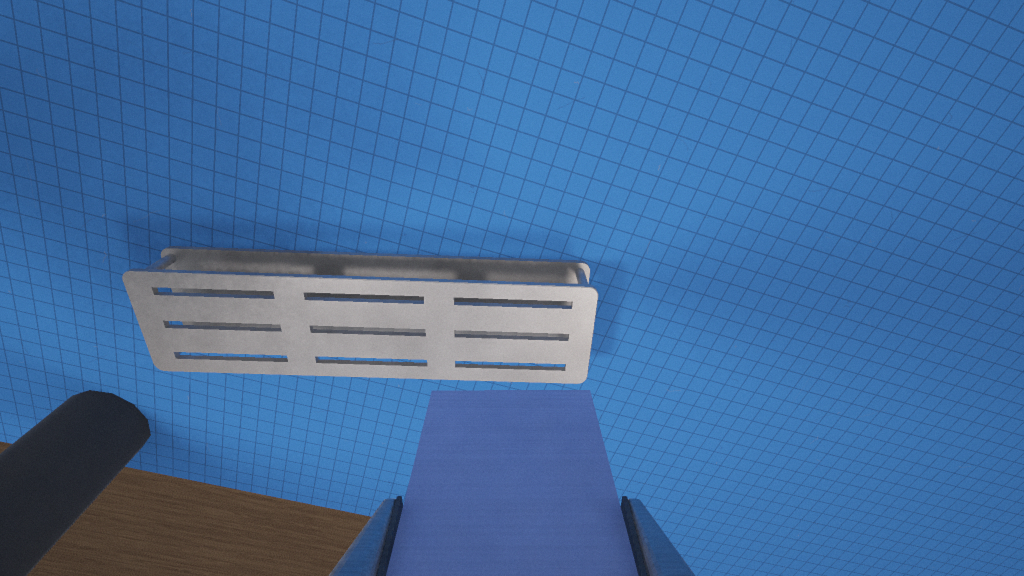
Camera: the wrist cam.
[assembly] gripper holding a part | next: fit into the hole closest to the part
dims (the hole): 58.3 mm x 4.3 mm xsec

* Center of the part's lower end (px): [511, 393]
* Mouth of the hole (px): [513, 303]
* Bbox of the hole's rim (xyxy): [453, 297, 572, 309]
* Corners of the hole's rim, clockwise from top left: [453, 297], [572, 301], [572, 309], [453, 305]
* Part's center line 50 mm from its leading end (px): [511, 505]
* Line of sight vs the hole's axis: 29°
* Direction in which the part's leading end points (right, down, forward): [-0.01, -0.40, 0.92]
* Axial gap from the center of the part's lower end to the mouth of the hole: 67 mm
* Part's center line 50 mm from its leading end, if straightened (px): [510, 513]
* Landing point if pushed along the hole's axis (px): [511, 304]
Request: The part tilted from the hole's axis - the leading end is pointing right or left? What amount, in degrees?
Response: 0°
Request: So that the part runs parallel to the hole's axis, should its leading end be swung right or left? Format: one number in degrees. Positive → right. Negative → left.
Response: 0
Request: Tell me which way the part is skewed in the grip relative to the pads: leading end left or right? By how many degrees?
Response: 0°
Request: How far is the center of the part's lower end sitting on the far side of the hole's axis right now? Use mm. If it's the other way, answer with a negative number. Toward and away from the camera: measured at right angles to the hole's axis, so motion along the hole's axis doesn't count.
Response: +1
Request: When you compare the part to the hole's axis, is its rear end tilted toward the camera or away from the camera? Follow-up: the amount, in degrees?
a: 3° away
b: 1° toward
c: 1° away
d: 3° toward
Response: d
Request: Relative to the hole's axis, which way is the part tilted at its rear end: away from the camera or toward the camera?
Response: Toward
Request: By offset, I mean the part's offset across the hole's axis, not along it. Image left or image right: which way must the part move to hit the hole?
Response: Image right
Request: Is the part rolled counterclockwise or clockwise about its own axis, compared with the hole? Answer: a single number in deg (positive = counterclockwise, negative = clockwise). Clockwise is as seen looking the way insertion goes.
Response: +2
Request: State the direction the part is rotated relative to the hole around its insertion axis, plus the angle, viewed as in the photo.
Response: counterclockwise, 2°
